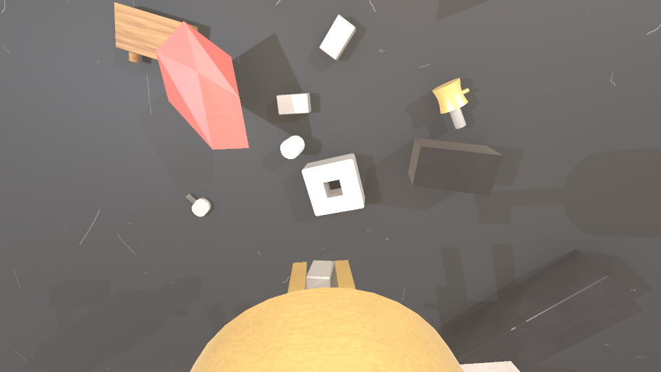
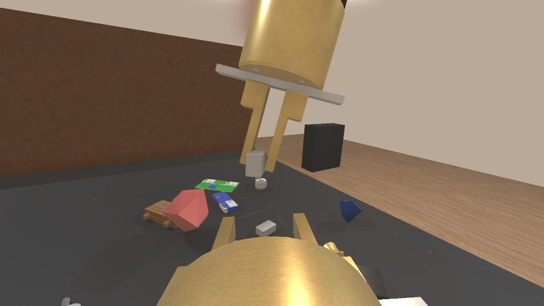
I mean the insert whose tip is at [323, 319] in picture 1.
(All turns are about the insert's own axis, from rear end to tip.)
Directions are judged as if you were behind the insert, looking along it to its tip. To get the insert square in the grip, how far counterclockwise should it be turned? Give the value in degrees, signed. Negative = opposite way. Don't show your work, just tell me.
12
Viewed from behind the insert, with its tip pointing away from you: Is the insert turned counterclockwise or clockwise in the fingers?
Clockwise
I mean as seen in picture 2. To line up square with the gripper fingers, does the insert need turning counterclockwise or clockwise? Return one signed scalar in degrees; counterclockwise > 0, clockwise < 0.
-12
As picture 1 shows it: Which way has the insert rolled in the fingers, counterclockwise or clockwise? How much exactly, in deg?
Clockwise, 12°
